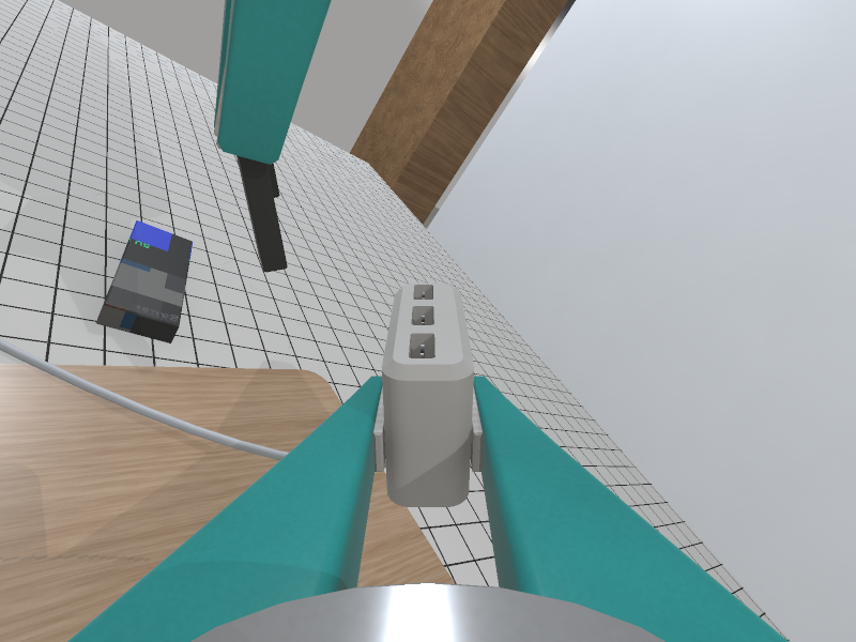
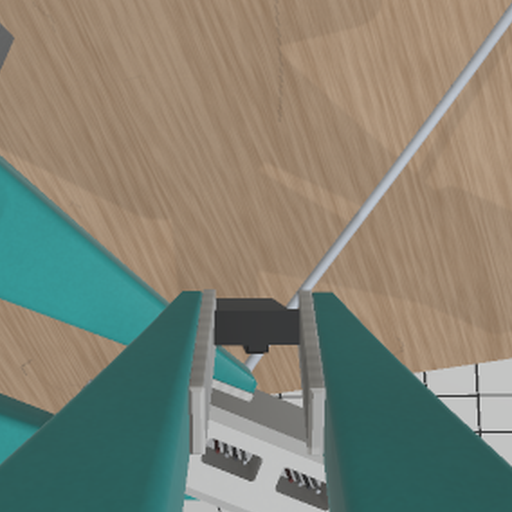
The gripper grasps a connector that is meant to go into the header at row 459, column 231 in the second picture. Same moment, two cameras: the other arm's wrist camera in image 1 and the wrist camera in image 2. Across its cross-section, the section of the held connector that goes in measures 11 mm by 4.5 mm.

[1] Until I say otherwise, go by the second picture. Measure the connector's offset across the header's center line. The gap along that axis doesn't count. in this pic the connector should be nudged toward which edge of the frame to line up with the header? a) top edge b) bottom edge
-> b
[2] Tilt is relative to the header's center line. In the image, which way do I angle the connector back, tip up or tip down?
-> Tip up
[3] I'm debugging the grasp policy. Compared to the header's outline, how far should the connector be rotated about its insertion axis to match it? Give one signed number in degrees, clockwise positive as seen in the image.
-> 22°
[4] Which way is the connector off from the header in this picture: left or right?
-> right
